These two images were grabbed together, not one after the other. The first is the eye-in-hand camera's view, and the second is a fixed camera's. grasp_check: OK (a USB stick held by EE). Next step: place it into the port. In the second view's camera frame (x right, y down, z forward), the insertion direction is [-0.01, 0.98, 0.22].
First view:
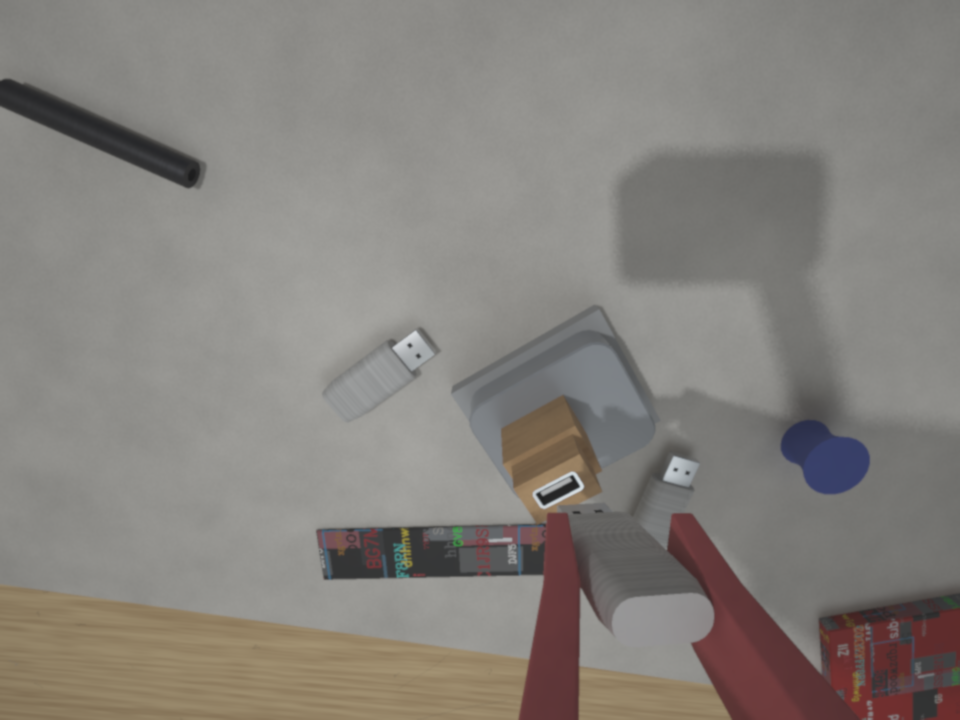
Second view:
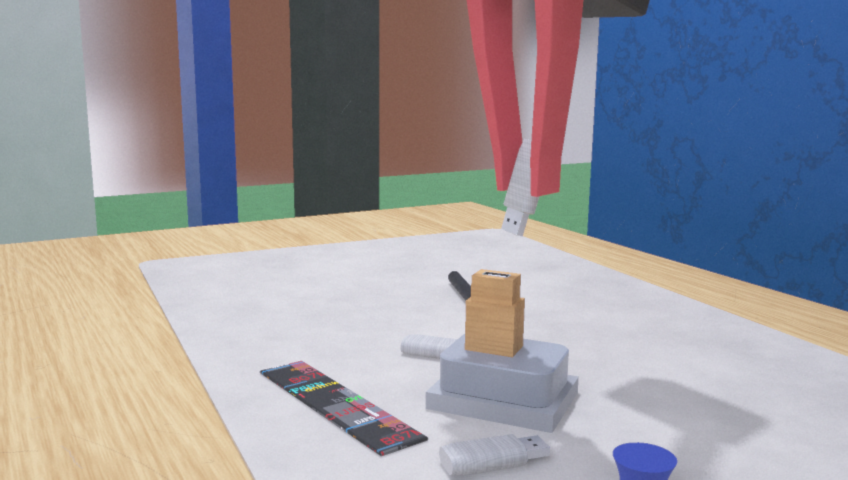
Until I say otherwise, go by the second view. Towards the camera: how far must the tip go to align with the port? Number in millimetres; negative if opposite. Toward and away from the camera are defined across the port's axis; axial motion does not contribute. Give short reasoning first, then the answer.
The second view: tip at (511, 232), port at (496, 274)
The first view: tip at (581, 512), port at (557, 490)
Let g be the gap along the axis, d the offset away from the second view's camera, and s the offset to the right in the second view
s ≈ 6.9 mm
In the second view it looks 21.1 mm out along the axis: 0.97 g + 0.26 d = 21.1
In the first view it looks 6.3 mm out along the axis: 0.54 g - 0.69 d - 0.48 s = 6.3
Solving: g = 21.1 mm, d = 2.6 mm
Answer: +2.6

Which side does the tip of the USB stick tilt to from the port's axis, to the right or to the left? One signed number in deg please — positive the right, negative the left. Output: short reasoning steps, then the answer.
Tip at (511, 232)
30 mm back along its center line: (528, 174)
If it were straight, that would be at (513, 173)
The difference has a component of 15.0 px to the right
At about 2.04 px/mm, that's 15.0 / 2.04 = 7.4 mm
Its rear end leans asin(7.4 / 30) = 14° that way, so its tip points to the left
Answer: -14

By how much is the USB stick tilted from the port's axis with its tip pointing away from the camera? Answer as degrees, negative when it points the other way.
-5

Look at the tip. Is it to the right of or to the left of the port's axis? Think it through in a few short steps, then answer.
Tip at (511, 232), port at (496, 274)
Gap along the axis ≈ 21.1 mm
Pushed straight in, it lands at (510, 273)
Its miss has a component of 13.8 px to the right
Scale that way ≈ 1.99 px/mm
Offset = 13.8 / 1.99 = 6.9 mm
Answer: Right

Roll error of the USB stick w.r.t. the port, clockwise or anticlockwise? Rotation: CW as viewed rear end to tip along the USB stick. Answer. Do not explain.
Clockwise
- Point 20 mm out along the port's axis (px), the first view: (568, 533)
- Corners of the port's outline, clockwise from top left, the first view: (534, 493), (573, 473), (581, 487), (543, 506)
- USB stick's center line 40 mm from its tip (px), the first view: (646, 597)
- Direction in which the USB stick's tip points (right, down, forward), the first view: [-0.08, -0.06, 0.99]
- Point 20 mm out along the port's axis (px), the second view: (497, 235)
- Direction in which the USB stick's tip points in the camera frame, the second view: [-0.26, 0.95, 0.15]
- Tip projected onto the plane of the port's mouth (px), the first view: (568, 469)
